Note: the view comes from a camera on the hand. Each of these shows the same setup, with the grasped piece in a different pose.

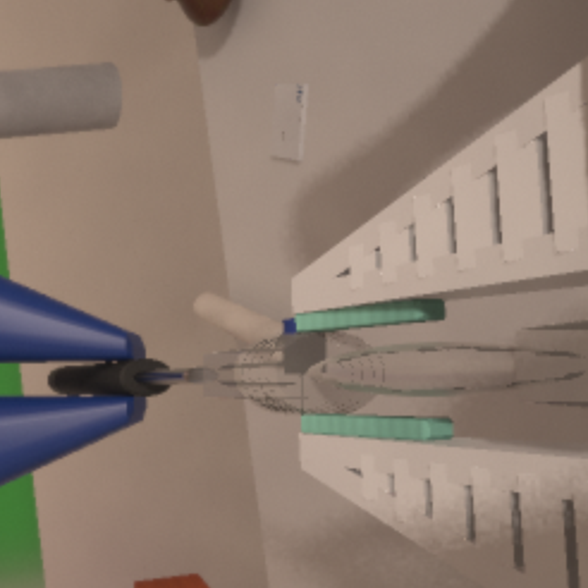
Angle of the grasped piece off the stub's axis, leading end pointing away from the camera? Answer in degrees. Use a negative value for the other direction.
0
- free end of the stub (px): (202, 375)
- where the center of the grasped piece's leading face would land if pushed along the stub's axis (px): (202, 376)

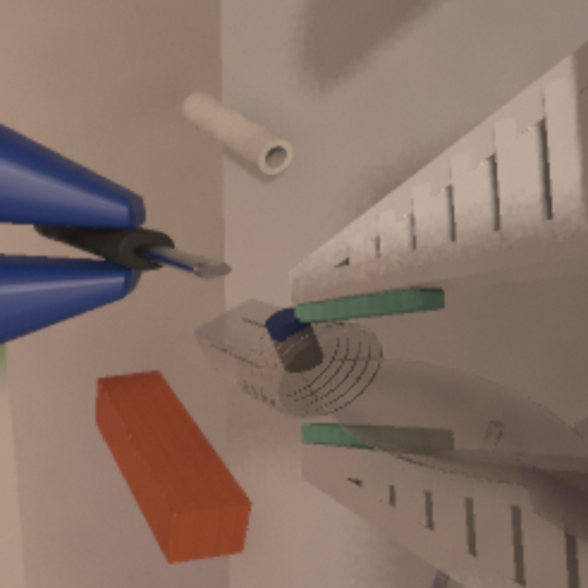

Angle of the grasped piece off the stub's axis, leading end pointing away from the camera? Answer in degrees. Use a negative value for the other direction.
0
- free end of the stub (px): (213, 270)
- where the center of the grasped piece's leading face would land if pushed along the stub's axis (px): (219, 328)

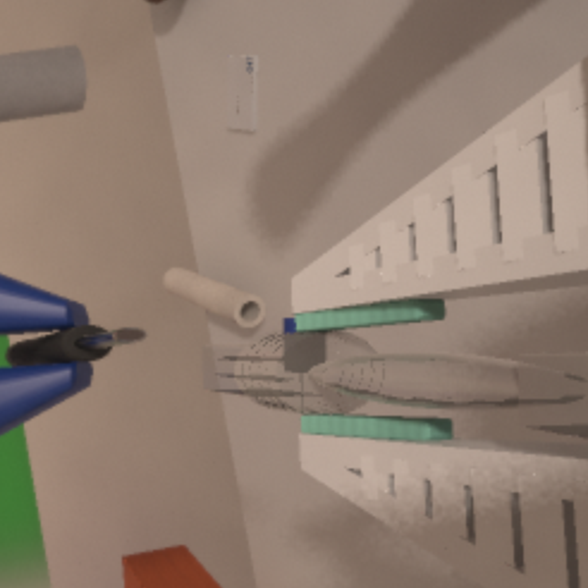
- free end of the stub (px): (130, 335)
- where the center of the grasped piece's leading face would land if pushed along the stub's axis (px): (186, 369)

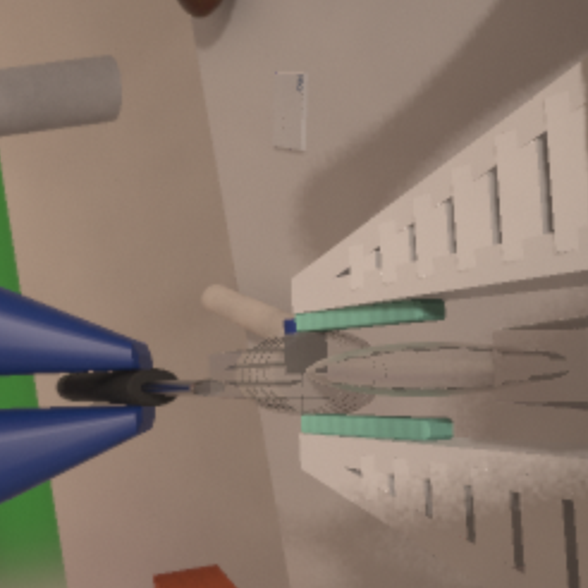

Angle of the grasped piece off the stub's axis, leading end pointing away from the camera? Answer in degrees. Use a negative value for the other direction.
2
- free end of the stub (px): (208, 387)
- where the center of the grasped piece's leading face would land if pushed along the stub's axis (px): (210, 376)

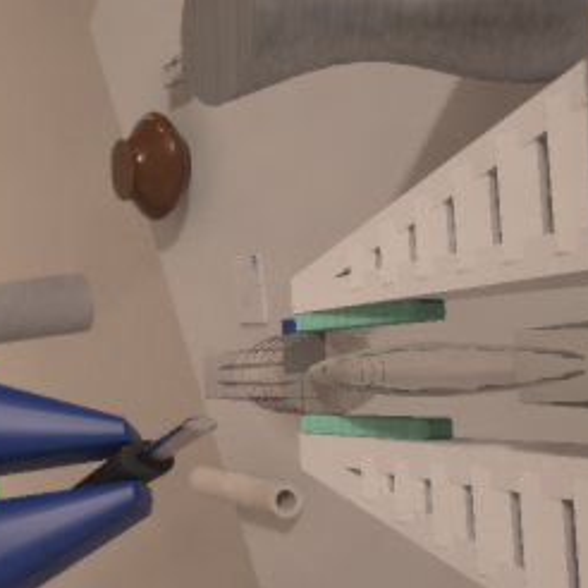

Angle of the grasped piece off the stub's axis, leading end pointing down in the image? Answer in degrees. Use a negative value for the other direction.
-18
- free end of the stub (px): (201, 423)
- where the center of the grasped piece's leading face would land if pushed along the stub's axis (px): (194, 404)

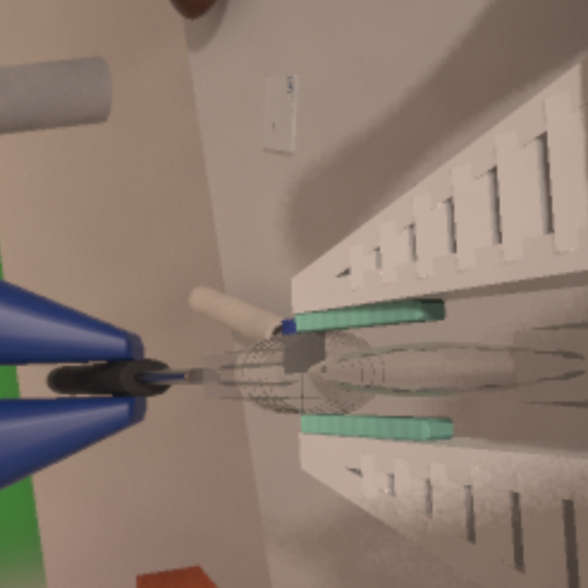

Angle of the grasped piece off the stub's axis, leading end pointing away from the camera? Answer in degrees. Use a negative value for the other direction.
0
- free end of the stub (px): (203, 376)
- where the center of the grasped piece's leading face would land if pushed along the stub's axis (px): (203, 376)
